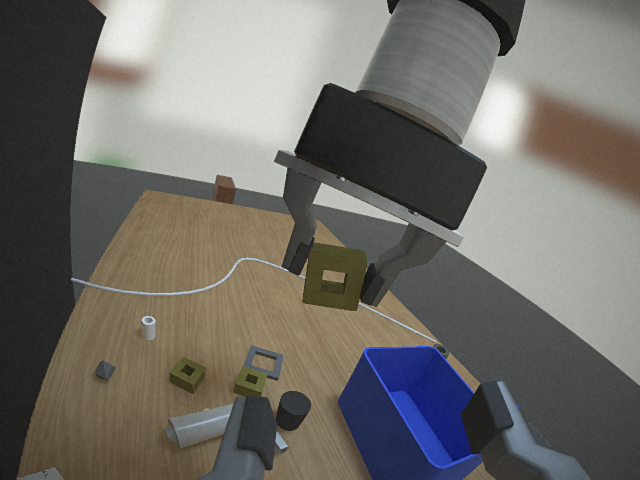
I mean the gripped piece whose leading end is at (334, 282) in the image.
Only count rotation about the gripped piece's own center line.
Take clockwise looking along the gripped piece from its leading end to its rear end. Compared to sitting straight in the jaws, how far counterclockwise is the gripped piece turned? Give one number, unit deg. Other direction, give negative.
15.2
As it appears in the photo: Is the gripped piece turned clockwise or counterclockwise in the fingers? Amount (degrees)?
Counterclockwise, 15.2°
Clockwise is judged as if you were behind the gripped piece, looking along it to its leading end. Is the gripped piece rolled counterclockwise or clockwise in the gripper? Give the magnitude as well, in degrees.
Clockwise, 15.2°
